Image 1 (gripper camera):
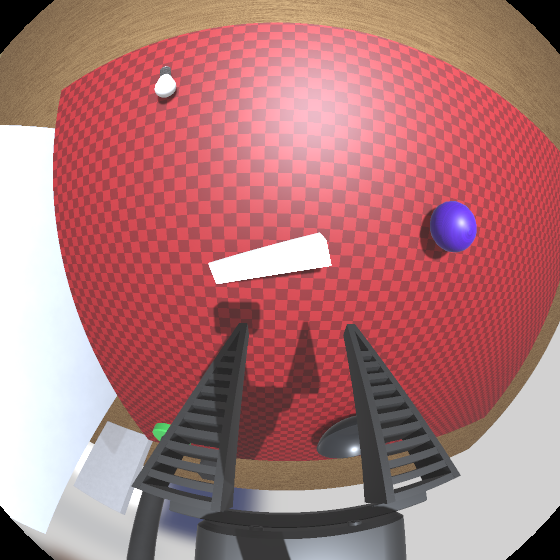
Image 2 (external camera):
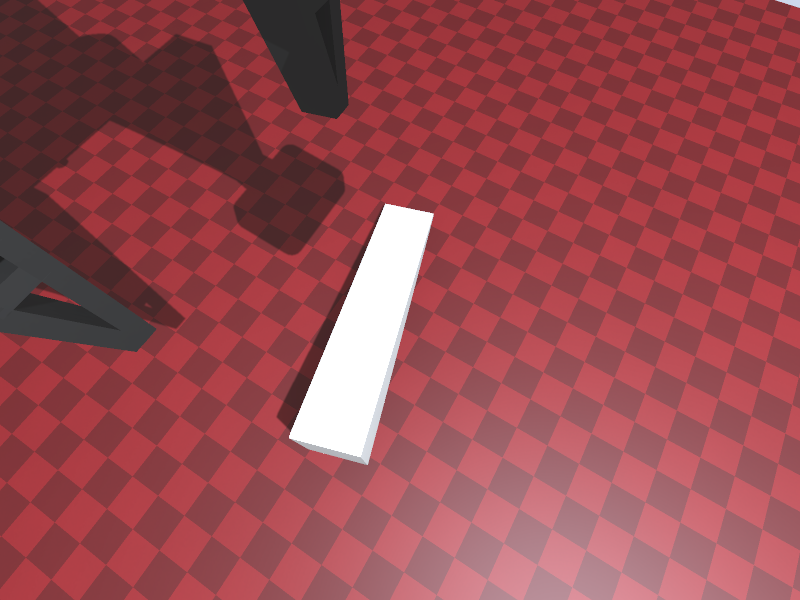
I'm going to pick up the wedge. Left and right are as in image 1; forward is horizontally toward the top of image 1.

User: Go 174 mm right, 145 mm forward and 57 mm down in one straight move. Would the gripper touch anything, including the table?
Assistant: No.
